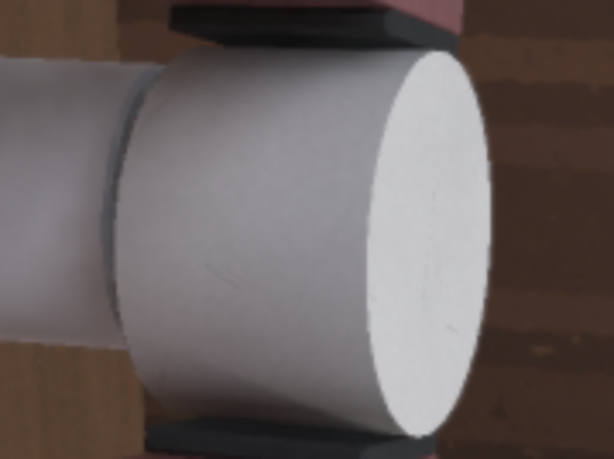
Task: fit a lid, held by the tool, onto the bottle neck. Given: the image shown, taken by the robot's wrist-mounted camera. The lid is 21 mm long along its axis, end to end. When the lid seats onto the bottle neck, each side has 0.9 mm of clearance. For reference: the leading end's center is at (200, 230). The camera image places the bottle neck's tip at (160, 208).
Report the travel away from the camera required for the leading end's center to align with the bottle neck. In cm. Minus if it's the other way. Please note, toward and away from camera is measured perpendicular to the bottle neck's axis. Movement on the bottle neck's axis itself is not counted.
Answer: 0.34
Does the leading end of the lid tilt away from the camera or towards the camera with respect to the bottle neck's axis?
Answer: away
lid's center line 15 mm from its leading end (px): (363, 239)
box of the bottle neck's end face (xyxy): [110, 71, 204, 345]
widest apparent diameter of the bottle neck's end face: 275 px
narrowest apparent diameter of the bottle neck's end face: 93 px
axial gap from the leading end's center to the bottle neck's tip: 0.49 cm
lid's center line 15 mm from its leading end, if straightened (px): (370, 241)
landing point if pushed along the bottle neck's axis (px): (146, 227)
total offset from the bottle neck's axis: 0.38 cm
